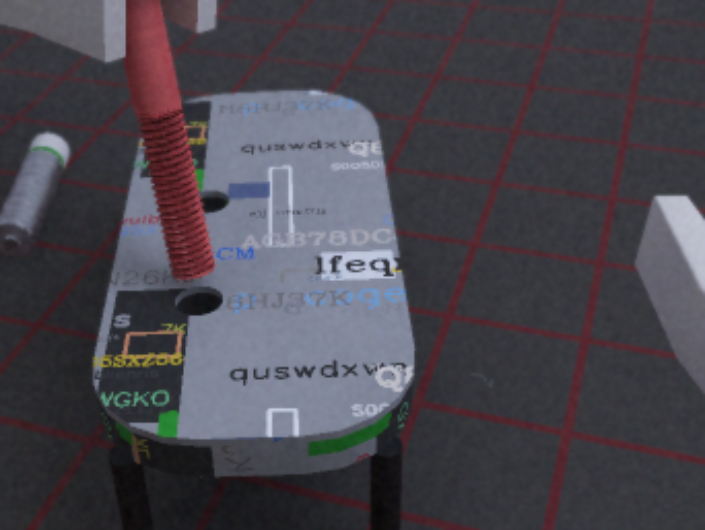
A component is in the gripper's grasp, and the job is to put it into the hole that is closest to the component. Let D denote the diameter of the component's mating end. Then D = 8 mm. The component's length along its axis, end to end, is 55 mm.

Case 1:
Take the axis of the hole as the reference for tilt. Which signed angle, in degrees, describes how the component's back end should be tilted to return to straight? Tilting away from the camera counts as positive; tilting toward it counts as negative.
-16°
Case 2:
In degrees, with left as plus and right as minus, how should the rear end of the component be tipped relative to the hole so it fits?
-5°
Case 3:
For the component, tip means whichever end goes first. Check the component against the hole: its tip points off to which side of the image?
Right
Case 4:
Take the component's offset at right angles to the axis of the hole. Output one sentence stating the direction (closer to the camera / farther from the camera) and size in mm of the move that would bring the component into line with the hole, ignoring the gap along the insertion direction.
Move it 3.6 mm closer to the camera.
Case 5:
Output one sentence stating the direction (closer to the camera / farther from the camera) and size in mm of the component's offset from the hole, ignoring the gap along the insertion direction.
The component is 3.6 mm farther from the camera.
